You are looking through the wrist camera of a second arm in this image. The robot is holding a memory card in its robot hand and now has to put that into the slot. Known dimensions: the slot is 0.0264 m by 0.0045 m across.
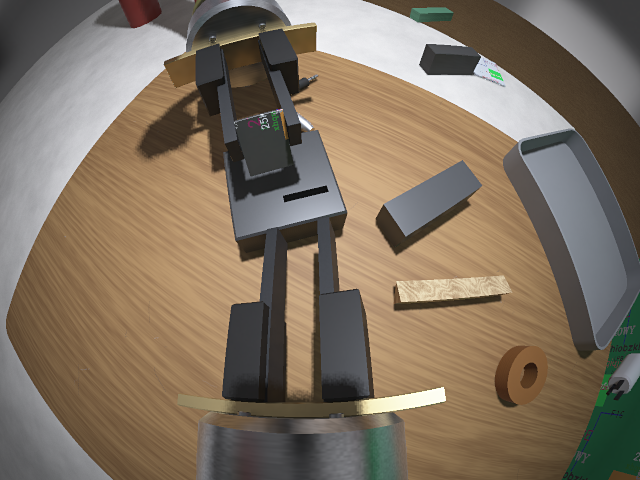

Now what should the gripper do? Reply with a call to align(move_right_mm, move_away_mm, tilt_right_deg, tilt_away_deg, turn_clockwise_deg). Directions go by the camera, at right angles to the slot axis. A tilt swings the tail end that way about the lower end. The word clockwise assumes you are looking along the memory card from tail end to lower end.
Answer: align(16.4, -9.3, 3, -27, 2)
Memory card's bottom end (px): (271, 169)
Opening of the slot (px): (305, 193)
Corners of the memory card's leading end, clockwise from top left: (250, 175), (293, 163), (293, 165), (250, 176)
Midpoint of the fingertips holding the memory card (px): (265, 143)
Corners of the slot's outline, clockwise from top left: (282, 195), (326, 185), (328, 191), (284, 202)
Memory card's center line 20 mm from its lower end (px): (263, 136)
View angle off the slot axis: 28°
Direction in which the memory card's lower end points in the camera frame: [0.13, 0.71, 0.70]
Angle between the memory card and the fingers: 63°
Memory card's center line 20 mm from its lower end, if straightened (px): (266, 147)
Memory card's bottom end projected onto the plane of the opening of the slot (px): (275, 184)
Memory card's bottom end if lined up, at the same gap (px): (304, 179)
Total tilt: 27°
